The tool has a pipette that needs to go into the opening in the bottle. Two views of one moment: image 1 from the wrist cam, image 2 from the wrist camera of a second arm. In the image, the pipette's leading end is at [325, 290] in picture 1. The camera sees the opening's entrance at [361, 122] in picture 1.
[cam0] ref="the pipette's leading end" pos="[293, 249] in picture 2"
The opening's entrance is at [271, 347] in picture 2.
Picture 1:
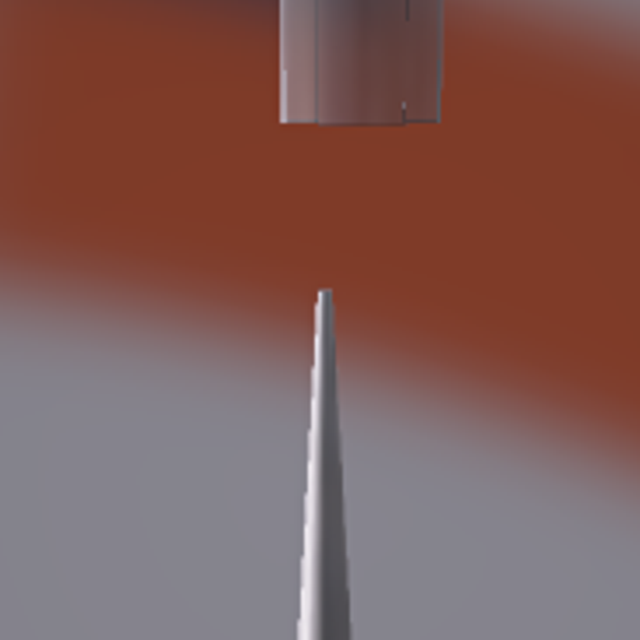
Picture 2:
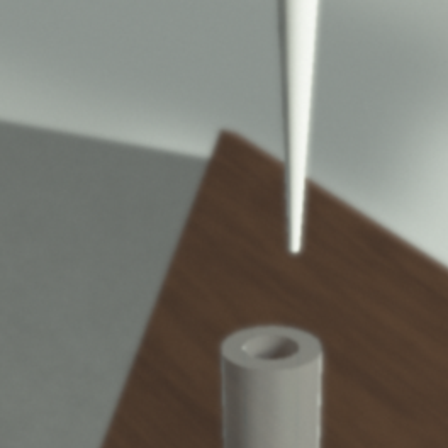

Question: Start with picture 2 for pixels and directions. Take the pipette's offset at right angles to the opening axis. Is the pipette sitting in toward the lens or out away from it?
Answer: in
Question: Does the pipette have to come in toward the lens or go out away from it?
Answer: out
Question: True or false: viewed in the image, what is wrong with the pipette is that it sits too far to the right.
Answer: True
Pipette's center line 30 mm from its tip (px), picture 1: [325, 591]
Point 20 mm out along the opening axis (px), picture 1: [359, 339]
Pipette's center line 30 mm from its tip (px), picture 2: [296, 18]
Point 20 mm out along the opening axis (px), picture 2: [271, 215]
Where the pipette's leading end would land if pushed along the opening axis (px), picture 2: [292, 351]
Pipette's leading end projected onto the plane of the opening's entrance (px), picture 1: [325, 122]
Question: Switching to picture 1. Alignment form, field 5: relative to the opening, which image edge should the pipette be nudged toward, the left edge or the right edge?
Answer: Right edge
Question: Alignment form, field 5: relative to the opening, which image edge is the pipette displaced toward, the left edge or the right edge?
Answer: Left edge
